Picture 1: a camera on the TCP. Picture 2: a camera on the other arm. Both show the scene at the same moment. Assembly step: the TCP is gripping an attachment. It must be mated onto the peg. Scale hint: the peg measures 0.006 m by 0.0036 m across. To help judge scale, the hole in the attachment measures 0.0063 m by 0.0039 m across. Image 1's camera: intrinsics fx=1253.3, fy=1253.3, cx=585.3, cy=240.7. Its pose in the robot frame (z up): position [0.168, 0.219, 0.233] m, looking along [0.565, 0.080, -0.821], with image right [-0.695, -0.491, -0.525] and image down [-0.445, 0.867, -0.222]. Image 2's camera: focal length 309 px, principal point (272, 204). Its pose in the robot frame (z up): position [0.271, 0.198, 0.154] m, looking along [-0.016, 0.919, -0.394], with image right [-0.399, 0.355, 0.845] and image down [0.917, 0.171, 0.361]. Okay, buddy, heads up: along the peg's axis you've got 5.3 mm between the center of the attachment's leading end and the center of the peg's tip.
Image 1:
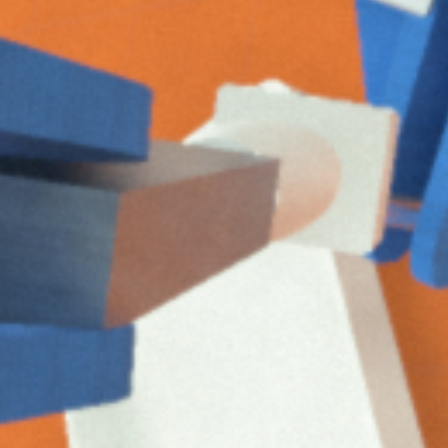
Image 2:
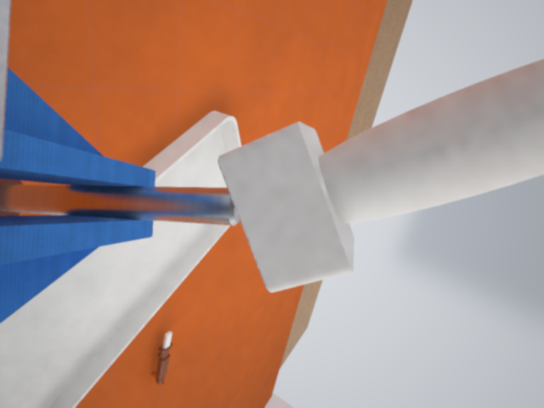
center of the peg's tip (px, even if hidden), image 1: (330, 200)
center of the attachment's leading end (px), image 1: (311, 165)
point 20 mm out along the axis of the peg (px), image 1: (238, 186)
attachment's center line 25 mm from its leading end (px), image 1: (267, 178)
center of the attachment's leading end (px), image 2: (260, 214)
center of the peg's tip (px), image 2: (238, 206)
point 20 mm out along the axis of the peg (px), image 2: (371, 211)
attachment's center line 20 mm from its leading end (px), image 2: (406, 164)
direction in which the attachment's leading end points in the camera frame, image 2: [-0.90, 0.32, 0.30]
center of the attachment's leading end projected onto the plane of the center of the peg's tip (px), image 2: (227, 213)
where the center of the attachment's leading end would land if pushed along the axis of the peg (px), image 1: (333, 170)
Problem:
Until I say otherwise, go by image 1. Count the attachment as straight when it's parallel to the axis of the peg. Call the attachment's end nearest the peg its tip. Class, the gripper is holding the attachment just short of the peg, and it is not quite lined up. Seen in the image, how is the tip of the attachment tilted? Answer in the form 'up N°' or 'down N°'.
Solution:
up 5.0°
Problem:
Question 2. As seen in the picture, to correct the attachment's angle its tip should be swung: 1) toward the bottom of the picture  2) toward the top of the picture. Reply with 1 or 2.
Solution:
1
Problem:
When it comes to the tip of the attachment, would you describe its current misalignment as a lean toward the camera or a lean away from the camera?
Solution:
Away
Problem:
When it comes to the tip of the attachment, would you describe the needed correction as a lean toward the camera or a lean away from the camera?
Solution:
Toward
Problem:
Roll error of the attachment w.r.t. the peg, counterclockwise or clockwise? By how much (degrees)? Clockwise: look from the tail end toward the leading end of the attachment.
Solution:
counterclockwise, 14.2°
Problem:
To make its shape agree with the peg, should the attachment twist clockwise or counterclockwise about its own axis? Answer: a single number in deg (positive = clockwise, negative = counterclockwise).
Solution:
14.2
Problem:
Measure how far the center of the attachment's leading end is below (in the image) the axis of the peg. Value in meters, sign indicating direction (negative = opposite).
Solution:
-0.0035
